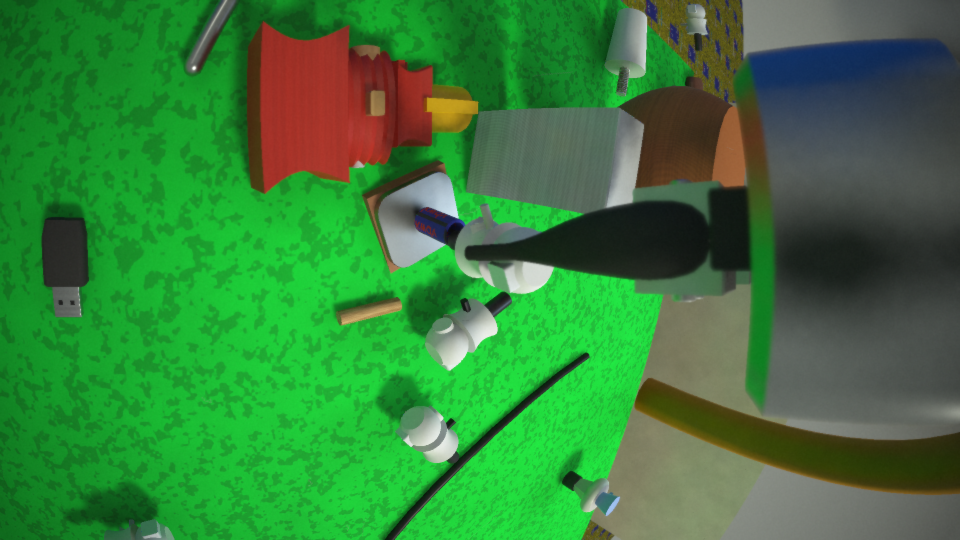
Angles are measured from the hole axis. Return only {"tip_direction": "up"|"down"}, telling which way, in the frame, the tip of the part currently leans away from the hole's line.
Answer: {"tip_direction": "down"}
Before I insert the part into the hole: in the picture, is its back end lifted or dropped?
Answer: Lifted
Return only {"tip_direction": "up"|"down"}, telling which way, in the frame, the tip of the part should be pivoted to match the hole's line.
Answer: {"tip_direction": "up"}
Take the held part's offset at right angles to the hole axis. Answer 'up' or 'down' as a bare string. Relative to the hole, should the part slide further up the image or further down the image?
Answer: up
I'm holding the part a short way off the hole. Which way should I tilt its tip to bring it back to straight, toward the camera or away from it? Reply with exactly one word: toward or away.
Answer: toward
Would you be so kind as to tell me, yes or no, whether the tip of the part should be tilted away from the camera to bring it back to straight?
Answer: No
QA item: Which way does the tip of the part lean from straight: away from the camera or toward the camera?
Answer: The tip leans 13° away from the camera.
